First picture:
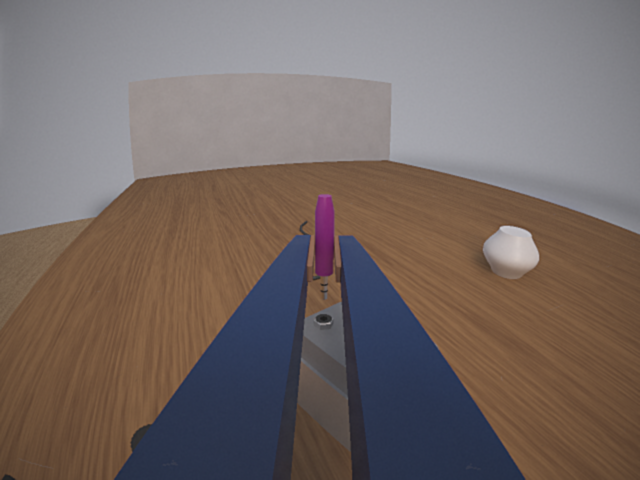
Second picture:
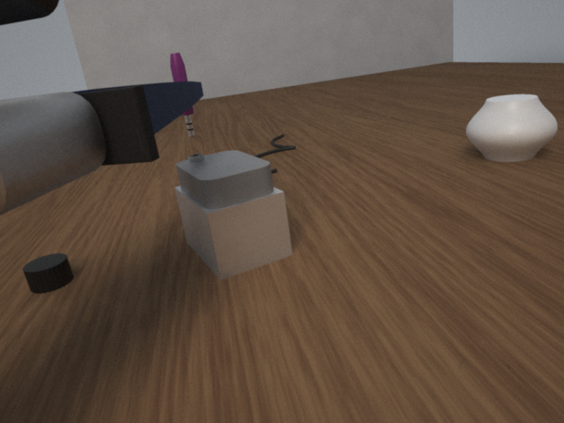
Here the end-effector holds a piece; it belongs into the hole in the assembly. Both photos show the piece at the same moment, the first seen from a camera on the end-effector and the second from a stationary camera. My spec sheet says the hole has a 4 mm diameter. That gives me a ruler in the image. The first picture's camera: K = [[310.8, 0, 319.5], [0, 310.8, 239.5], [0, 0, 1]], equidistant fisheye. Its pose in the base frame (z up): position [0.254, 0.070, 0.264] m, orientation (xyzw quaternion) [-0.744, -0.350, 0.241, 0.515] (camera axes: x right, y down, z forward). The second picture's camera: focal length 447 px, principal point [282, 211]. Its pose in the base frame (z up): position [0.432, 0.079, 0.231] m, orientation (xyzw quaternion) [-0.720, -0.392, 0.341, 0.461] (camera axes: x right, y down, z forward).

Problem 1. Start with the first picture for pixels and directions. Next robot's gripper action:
It's lined up and straight, so slide it straight in.
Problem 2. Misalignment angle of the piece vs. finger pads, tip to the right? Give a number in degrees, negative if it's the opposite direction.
0
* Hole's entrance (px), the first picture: [323, 318]
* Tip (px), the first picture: [323, 298]
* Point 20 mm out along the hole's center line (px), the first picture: [324, 283]
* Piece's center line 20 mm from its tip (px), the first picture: [324, 260]
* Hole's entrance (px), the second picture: [195, 155]
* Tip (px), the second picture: [191, 136]
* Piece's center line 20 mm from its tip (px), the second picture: [185, 104]
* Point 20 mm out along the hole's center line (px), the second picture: [189, 123]
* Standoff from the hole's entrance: 11.9 mm
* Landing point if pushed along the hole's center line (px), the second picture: [195, 155]
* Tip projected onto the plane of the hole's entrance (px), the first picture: [323, 318]
